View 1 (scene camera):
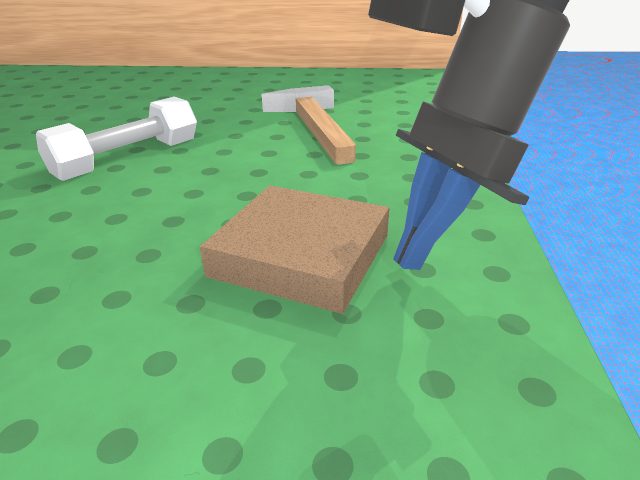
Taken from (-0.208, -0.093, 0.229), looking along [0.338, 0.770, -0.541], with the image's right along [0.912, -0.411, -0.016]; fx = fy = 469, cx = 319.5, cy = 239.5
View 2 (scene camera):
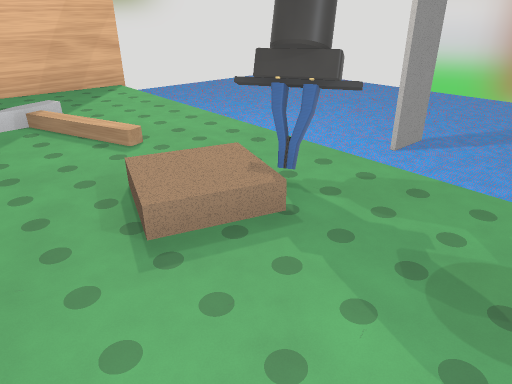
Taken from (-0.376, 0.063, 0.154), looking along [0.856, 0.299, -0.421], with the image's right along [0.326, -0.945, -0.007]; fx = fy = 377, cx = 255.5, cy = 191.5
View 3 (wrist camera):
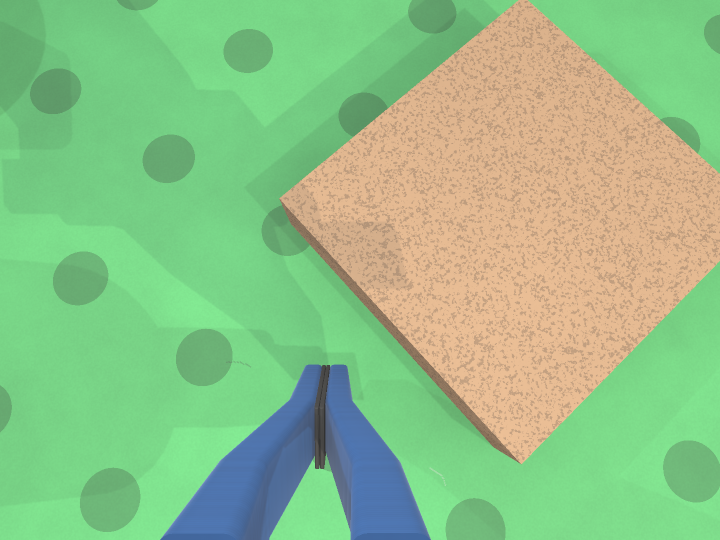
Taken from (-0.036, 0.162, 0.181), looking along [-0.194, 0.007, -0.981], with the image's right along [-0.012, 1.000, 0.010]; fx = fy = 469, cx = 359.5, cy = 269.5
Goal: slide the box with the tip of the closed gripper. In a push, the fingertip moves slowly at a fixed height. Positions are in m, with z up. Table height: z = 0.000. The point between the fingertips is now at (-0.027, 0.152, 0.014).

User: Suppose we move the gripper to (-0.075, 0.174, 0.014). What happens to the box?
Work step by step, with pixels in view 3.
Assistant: The push goes from (326, 390) to (389, 256).
In view 3, it goes mostly up.
The center of mass is at (508, 219).
The push's line passes left of the center of mass.
Pushing up, left of the center of mass, turns it clockwise.
Answer: It slides, and turns clockwise by about 15° (seen from above).

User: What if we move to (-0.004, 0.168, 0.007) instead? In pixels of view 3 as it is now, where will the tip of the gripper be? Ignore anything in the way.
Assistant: (370, 457)

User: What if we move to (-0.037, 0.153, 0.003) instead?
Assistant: (330, 361)

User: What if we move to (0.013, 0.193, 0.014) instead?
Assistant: (448, 516)
